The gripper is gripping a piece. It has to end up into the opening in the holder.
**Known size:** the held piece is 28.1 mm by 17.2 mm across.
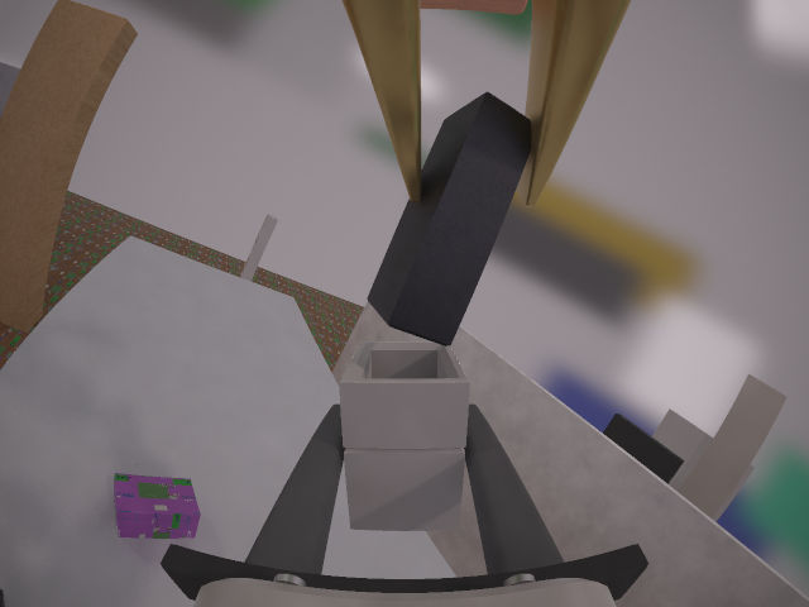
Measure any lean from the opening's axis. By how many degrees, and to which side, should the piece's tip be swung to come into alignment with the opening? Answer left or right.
23 degrees, right
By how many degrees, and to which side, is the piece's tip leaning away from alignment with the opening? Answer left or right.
23 degrees, left
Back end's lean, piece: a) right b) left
a
